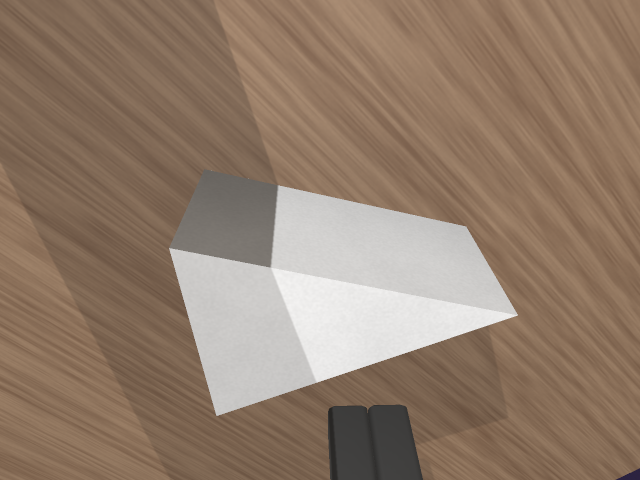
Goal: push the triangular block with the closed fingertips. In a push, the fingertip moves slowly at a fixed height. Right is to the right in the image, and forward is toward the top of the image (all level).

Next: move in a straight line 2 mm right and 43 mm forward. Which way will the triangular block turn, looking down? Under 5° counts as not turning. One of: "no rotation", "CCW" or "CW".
CCW

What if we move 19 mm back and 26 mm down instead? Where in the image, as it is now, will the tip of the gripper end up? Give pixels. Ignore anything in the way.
(354, 390)

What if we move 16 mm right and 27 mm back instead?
(417, 478)

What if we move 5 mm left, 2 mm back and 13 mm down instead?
(342, 383)
